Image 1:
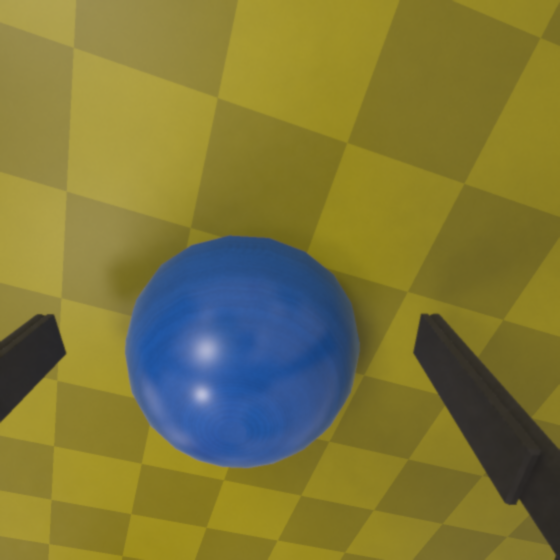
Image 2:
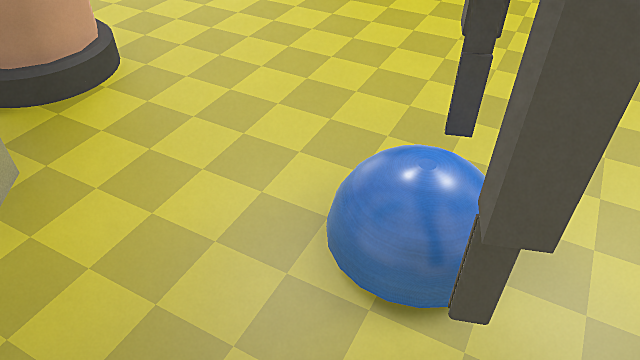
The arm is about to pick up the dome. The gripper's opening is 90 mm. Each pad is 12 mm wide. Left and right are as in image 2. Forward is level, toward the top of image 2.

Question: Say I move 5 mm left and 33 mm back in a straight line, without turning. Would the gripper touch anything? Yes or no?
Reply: Yes
